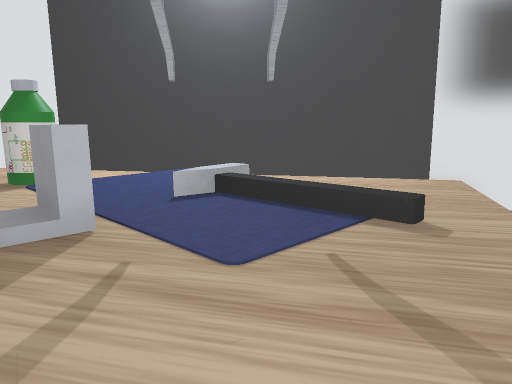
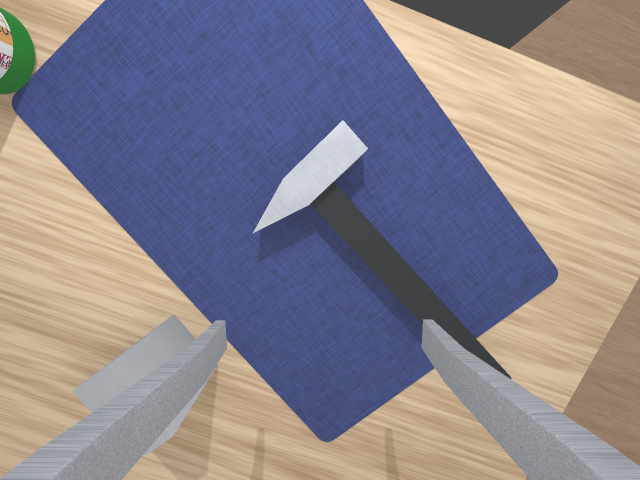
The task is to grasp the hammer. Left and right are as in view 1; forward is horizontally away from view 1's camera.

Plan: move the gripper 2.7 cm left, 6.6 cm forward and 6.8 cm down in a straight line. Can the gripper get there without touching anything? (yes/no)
yes
